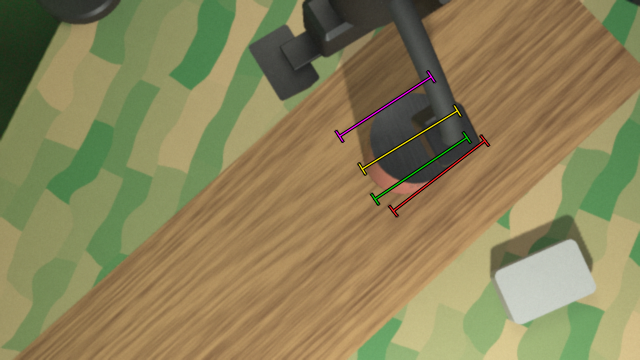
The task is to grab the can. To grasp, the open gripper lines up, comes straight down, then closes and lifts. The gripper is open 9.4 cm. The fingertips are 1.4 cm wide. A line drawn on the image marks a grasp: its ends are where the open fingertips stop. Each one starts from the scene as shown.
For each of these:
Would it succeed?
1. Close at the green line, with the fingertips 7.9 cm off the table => Yes.
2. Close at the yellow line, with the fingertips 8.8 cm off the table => Yes.
